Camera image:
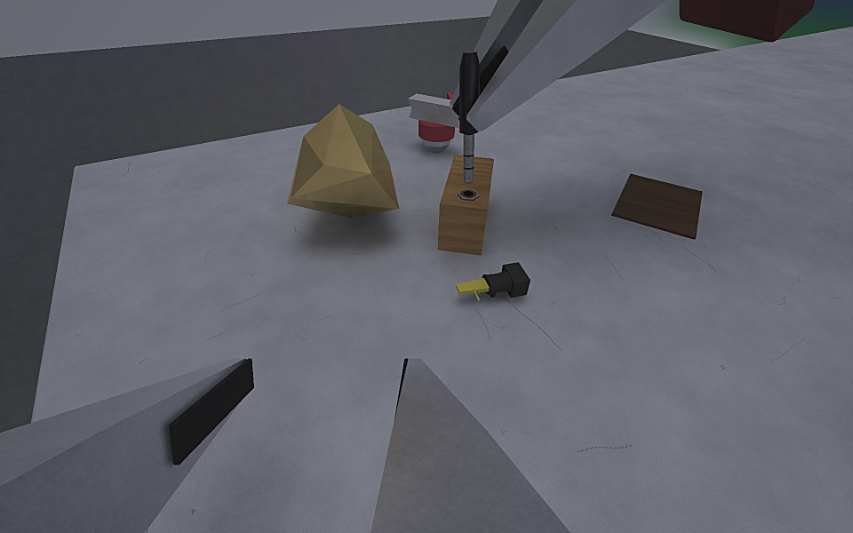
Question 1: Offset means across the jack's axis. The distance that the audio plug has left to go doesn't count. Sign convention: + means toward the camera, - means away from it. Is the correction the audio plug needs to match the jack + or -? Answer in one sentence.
The correction is -.
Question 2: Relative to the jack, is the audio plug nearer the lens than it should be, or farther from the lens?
Nearer
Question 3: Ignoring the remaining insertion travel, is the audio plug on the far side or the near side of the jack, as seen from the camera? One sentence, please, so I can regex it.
It is on the near side.
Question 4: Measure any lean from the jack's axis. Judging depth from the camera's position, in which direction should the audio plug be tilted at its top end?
Toward the camera's position
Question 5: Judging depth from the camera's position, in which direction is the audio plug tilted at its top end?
Away from the camera's position
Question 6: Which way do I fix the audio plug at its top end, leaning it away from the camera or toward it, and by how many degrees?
Toward the camera, 7°
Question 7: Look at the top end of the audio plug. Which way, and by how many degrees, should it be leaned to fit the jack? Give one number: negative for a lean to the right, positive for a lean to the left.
-4°
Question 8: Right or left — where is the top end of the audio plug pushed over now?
It is pushed over to the left.
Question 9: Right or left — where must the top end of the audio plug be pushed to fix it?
It must be pushed to the right.
